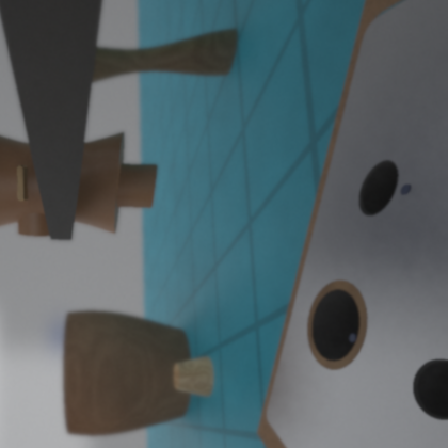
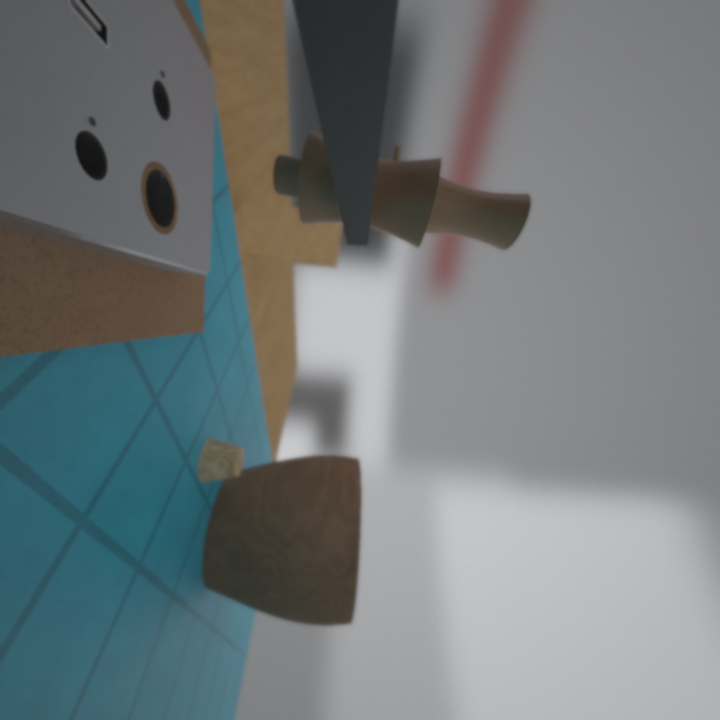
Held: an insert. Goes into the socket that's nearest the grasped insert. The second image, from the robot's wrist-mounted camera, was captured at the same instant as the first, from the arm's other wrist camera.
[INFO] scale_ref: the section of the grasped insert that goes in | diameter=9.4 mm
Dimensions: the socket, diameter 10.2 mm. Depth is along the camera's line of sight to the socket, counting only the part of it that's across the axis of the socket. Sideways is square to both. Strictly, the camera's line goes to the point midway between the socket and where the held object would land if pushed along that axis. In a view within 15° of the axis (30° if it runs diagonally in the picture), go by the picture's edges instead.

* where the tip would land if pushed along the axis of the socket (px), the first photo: (381, 174)
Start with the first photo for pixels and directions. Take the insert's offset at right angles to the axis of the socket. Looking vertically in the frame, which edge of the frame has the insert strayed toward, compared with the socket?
The top edge
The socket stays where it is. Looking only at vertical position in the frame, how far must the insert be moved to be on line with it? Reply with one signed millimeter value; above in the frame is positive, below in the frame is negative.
-2.8 mm
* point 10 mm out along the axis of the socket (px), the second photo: (131, 160)
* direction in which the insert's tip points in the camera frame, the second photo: [-0.98, -0.20, 0.00]
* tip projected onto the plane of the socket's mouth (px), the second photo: (83, 152)
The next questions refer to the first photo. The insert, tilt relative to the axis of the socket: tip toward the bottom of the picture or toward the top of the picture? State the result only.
down
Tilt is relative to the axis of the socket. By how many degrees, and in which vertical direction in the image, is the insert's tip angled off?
4° down
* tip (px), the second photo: (278, 174)
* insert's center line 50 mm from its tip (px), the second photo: (464, 213)
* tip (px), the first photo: (155, 186)
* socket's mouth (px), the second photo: (92, 156)
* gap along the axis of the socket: 48.9 mm
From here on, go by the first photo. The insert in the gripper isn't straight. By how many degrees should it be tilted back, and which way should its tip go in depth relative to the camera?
6°, tip away from the camera
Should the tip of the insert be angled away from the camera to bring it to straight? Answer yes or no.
yes
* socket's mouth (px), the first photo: (377, 189)
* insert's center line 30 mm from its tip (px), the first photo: (32, 183)
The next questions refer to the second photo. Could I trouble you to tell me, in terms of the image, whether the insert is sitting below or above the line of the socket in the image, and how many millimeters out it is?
Above, 0.7 mm
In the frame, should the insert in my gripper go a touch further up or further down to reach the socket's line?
down
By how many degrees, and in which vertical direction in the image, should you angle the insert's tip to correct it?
5° down
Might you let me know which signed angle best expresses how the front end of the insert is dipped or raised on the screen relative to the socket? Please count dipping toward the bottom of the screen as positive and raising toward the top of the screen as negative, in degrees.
-5°
